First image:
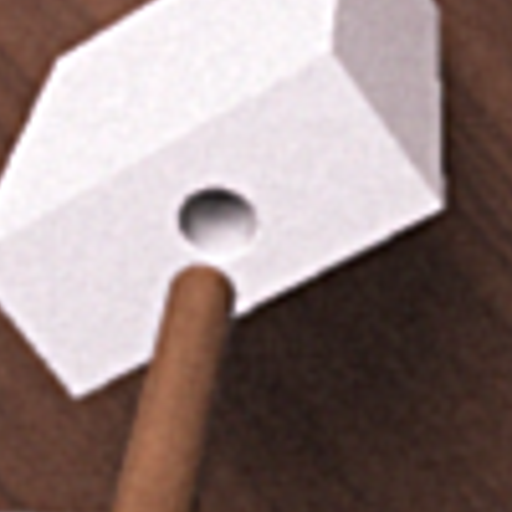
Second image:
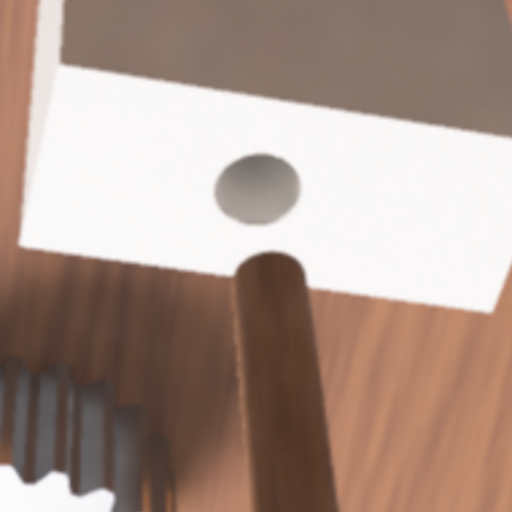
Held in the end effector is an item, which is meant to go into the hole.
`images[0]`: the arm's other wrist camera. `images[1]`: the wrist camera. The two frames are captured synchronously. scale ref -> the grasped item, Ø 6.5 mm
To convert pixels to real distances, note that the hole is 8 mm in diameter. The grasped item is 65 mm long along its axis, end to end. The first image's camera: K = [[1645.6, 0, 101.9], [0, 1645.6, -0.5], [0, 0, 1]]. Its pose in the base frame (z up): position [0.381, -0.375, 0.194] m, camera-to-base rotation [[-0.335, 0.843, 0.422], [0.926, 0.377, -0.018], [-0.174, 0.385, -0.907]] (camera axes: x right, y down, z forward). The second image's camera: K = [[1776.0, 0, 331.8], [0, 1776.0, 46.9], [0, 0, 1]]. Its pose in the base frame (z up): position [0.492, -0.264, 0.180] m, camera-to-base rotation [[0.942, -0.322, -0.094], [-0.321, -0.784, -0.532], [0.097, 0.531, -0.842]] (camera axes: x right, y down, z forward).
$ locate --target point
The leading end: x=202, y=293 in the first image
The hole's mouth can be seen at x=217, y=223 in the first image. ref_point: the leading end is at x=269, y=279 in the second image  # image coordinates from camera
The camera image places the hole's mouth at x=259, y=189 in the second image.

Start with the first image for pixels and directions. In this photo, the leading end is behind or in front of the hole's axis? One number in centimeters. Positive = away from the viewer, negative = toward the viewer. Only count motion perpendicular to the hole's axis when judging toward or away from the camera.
0.01
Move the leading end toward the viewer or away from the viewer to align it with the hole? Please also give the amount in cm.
toward, 0.01 cm
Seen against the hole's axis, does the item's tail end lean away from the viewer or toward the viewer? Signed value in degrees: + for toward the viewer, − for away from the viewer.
0
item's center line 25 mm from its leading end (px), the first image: x=165, y=464
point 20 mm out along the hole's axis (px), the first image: x=193, y=336
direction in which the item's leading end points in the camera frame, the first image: [0.17, -0.39, 0.91]
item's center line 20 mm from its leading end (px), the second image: x=287, y=449
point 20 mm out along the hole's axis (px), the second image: x=274, y=336
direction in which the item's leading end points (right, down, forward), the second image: [-0.10, -0.53, 0.84]
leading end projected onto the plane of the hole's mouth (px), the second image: x=260, y=189
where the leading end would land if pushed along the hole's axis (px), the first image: x=217, y=224
